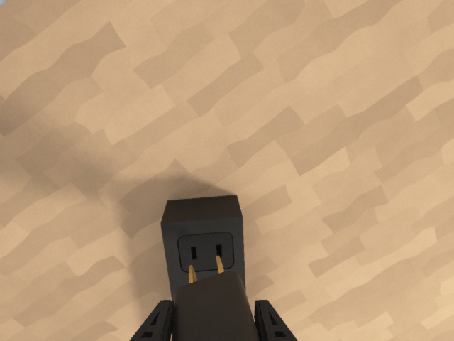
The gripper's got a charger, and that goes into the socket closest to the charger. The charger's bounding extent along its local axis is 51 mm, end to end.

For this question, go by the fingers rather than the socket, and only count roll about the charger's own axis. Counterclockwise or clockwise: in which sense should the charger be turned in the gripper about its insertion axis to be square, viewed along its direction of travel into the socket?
Clockwise
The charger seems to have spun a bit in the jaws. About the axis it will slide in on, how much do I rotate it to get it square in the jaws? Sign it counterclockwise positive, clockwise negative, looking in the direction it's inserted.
-18°
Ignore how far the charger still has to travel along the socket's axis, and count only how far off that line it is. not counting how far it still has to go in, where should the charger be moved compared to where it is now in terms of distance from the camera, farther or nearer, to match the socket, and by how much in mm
farther, 3 mm
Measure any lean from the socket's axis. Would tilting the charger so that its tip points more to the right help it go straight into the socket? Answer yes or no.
yes
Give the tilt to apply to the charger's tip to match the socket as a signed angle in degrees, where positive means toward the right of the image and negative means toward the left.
+4°
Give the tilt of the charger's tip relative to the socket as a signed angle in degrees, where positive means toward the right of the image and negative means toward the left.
-4°
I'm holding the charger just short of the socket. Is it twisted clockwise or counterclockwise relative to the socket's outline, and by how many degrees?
Counterclockwise, 13 degrees.
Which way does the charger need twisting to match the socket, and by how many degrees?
Clockwise, 13°
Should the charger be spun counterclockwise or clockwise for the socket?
Clockwise
